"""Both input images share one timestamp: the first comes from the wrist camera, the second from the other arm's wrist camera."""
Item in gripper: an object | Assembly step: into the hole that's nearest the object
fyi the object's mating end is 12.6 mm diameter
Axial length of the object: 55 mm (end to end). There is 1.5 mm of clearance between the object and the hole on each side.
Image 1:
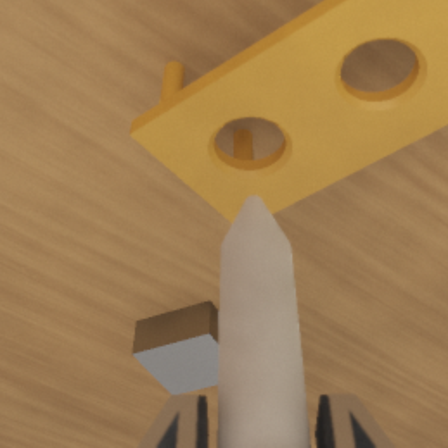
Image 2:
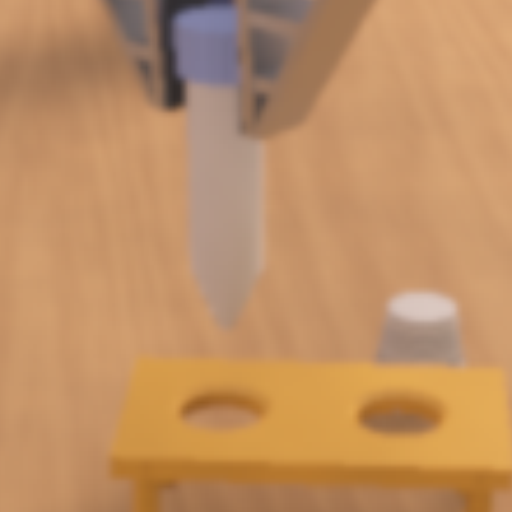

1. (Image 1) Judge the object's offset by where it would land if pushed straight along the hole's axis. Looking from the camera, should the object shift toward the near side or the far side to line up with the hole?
Far side
